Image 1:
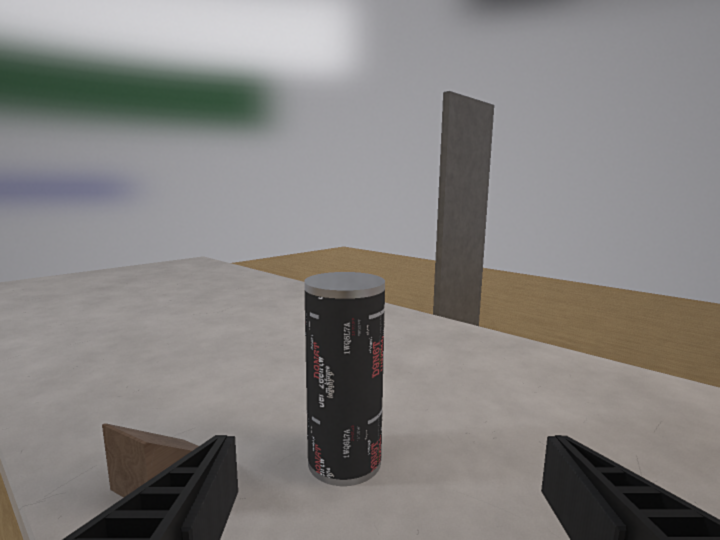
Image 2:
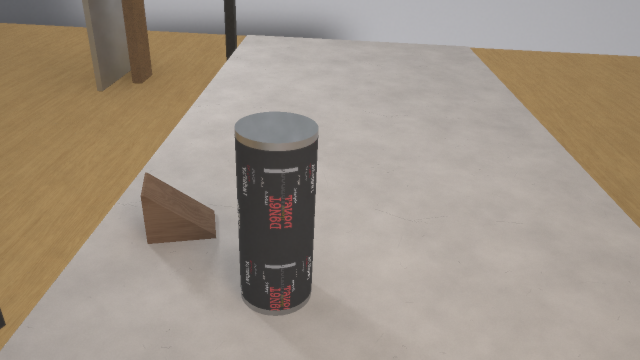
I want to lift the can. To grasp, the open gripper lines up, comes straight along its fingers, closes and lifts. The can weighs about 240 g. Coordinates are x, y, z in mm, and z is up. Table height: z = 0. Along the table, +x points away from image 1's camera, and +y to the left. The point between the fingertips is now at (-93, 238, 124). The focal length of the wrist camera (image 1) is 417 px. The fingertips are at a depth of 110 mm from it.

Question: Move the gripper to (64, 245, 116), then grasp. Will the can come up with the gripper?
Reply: No

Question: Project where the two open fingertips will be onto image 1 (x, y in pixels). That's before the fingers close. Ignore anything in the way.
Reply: (298, 311) and (425, 312)

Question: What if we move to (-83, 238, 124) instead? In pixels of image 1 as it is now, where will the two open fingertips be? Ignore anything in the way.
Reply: (247, 440) and (528, 440)

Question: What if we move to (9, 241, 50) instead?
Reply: (292, 461) and (442, 461)
